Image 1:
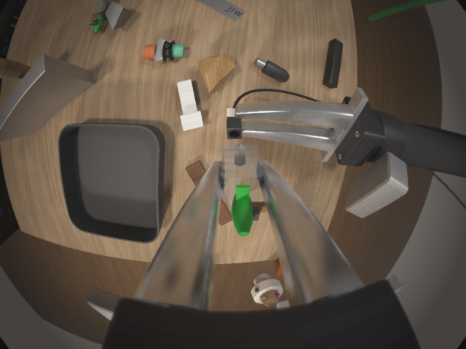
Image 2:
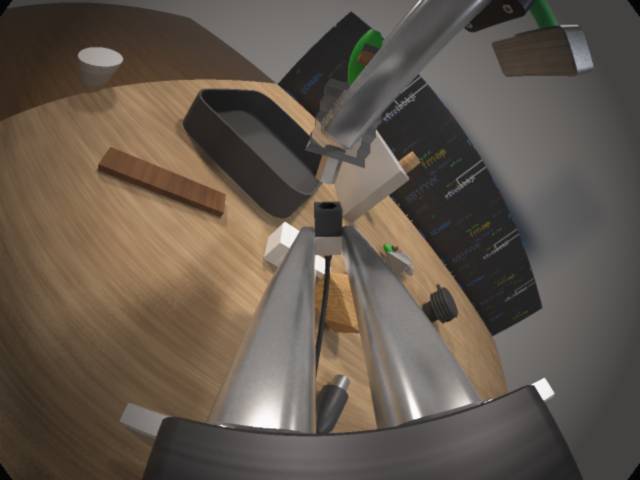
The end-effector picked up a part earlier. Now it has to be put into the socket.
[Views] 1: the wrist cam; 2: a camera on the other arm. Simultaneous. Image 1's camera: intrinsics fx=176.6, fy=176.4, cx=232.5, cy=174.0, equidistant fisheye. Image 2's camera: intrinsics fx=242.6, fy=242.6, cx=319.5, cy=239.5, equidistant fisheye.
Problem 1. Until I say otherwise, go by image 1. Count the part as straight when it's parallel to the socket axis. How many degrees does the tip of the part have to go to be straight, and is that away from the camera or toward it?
18°, toward the camera
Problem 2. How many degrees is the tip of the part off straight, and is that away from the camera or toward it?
18°, away from the camera
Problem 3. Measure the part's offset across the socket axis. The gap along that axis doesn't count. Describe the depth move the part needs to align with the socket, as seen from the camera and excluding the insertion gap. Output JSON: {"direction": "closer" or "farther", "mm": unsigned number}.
{"direction": "closer", "mm": 1.2}
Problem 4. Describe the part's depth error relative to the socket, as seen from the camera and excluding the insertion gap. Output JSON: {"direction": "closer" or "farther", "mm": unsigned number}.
{"direction": "farther", "mm": 1.2}
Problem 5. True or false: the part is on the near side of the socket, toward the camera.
False
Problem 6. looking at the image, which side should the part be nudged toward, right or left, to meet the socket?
left
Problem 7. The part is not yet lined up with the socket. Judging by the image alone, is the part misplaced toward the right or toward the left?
Toward the right
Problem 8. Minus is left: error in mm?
3.4 mm
